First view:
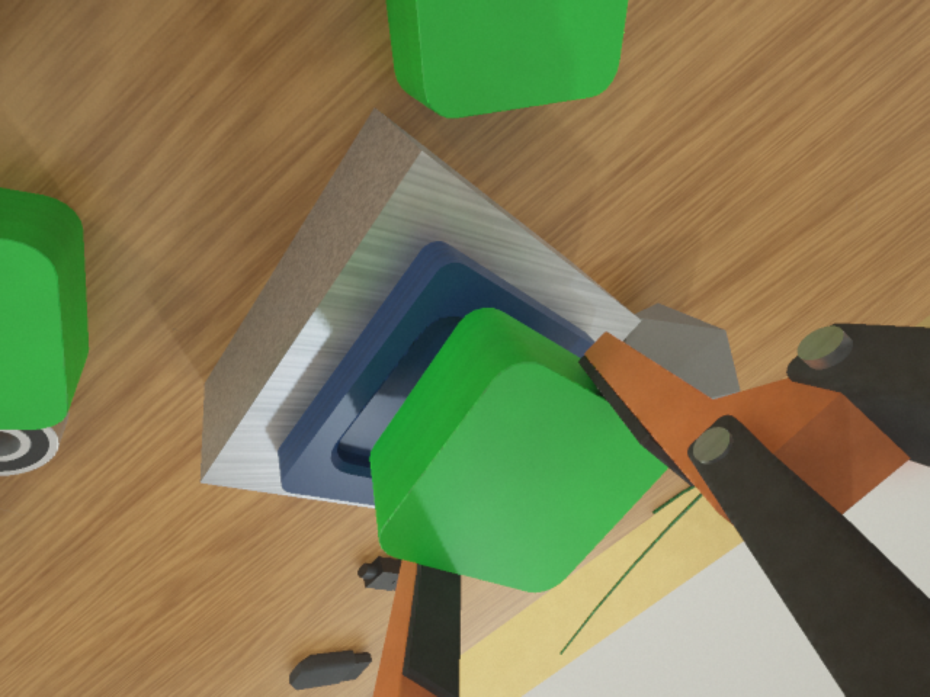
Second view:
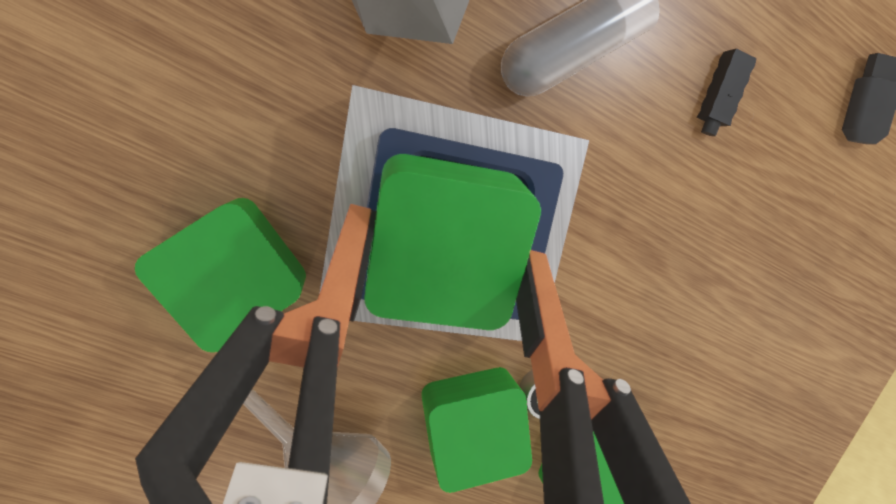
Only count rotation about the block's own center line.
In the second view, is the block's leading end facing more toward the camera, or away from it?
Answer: Away
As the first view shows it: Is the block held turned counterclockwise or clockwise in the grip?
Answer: Counterclockwise
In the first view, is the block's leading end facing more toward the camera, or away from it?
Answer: Away
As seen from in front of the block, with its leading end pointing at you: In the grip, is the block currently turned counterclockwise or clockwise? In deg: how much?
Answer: Clockwise, 6 deg
